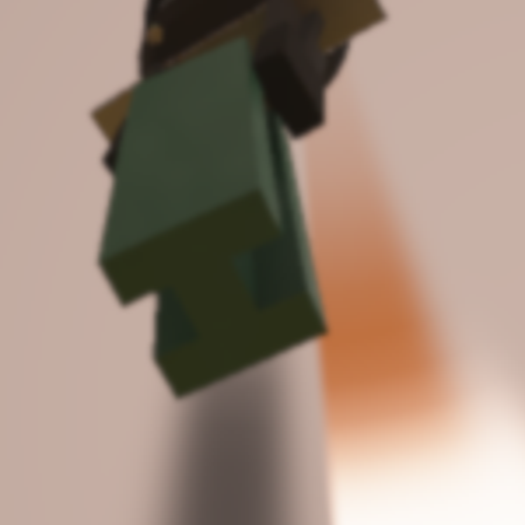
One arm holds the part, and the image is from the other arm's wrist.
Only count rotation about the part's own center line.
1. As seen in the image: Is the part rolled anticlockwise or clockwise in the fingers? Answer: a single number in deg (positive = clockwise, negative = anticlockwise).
8
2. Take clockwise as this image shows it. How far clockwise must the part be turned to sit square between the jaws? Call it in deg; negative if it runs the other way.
-8
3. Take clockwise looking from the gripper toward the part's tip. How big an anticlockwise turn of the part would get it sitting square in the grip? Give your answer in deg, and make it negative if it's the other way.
-8
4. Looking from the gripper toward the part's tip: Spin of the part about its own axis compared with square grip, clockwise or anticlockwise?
Anticlockwise
